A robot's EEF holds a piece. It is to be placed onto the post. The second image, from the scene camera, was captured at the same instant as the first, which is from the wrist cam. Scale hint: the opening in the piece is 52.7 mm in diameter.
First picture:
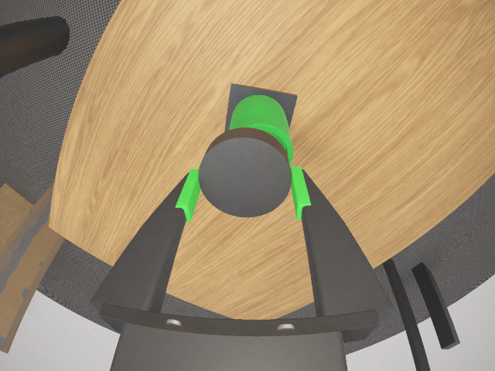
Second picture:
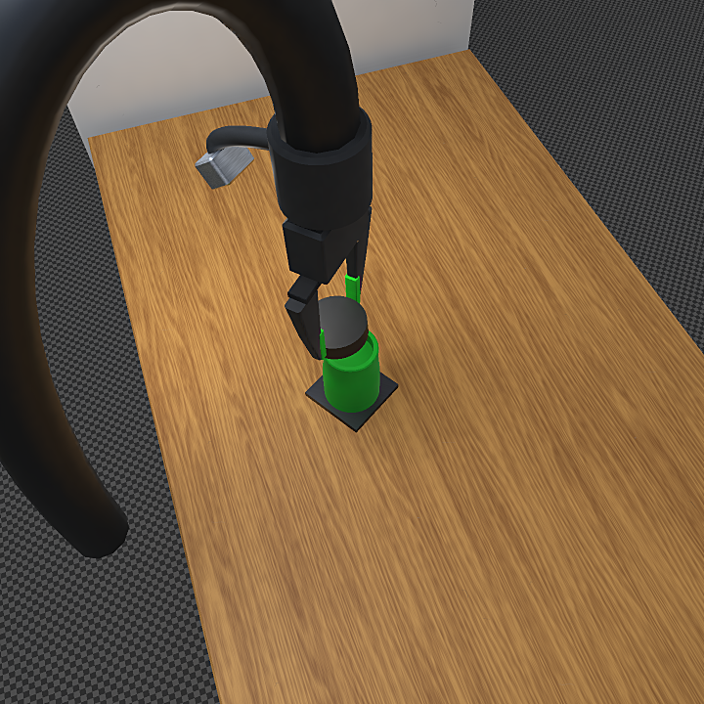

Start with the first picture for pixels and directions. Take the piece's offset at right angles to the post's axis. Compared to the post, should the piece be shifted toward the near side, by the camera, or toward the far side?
Toward the far side, 8 mm.
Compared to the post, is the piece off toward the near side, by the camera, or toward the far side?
Toward the near side, 8 mm.
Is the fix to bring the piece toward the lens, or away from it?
Away from the lens, 8 mm.
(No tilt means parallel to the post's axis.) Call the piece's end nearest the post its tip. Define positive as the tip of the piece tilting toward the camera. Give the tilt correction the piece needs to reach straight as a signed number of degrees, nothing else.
3
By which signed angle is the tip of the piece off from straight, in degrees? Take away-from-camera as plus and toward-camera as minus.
+3°
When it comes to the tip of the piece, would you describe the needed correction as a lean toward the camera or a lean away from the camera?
Toward
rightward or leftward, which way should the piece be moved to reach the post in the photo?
rightward
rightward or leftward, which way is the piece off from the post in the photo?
leftward
